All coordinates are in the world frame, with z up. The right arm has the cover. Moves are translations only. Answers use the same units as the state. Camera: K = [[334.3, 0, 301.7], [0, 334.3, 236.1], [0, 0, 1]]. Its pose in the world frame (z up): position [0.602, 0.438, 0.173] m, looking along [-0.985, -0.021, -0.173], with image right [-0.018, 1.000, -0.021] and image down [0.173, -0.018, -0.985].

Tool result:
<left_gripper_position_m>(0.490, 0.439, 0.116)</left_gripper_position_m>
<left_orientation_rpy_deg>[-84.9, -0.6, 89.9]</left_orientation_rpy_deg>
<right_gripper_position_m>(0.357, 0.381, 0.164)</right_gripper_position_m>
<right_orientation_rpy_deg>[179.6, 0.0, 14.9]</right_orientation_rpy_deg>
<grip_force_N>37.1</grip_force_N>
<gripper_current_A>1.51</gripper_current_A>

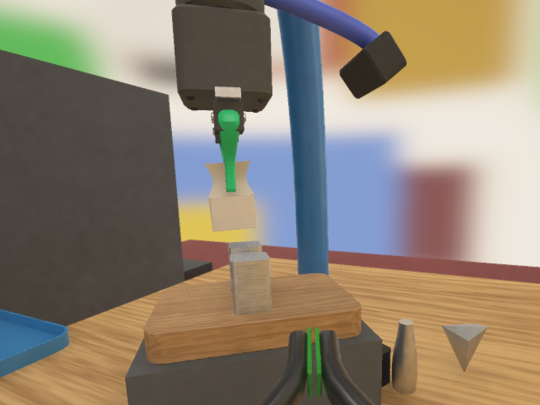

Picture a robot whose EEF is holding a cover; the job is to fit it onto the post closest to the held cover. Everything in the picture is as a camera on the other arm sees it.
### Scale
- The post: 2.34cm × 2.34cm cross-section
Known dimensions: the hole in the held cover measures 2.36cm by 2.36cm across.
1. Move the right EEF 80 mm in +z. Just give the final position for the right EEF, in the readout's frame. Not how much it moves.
(0.357, 0.381, 0.244)
